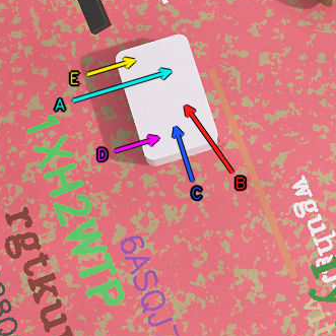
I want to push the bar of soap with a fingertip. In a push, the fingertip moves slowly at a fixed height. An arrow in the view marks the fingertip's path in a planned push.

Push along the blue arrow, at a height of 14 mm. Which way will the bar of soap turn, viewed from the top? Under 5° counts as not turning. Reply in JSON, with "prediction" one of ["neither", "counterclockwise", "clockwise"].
{"prediction": "neither"}
